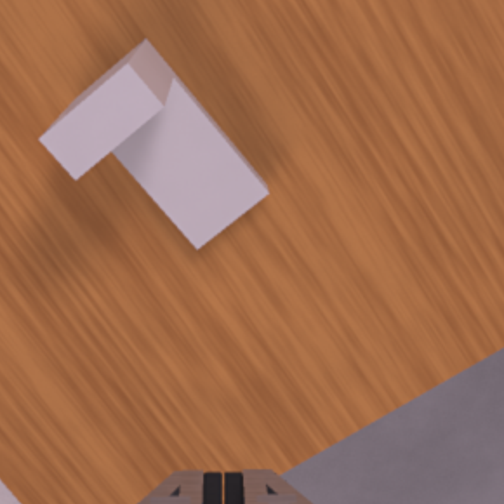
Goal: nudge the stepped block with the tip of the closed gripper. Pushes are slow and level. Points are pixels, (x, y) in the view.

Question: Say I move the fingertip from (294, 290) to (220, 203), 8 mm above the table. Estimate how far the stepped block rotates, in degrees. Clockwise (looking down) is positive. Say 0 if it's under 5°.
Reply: 0
